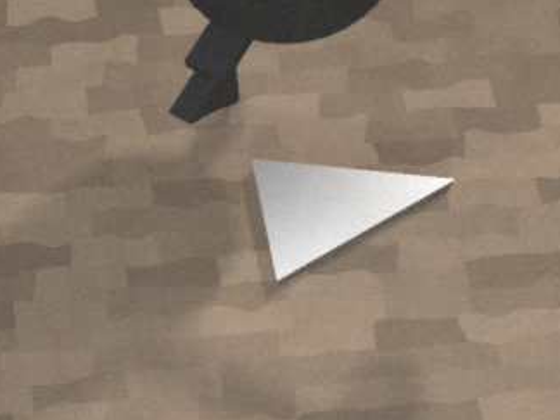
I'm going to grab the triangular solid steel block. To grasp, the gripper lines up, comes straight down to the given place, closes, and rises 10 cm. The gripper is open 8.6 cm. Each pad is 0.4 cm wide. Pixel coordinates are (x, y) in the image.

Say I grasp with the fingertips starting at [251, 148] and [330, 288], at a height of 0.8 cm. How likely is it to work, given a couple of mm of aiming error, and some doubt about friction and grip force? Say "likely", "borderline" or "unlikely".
borderline
